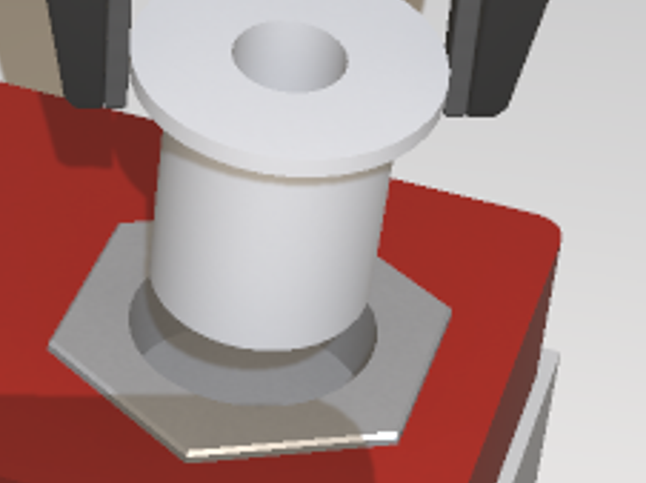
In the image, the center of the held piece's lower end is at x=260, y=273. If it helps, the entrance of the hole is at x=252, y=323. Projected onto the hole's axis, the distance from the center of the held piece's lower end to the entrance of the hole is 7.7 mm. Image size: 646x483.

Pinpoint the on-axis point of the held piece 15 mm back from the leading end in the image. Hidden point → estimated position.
x=276, y=154
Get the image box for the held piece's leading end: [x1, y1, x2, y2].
[149, 200, 370, 350]
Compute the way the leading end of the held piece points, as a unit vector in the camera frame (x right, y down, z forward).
[-0.06, 0.74, 0.67]
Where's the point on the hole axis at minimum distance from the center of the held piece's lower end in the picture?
x=258, y=262
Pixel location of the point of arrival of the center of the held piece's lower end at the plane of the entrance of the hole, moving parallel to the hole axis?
x=253, y=334
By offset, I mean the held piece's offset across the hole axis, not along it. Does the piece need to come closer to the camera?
No.
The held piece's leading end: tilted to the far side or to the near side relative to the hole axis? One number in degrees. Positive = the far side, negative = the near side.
3.0
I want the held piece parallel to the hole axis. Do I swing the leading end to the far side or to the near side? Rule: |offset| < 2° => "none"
near side
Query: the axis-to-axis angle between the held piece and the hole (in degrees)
3.4
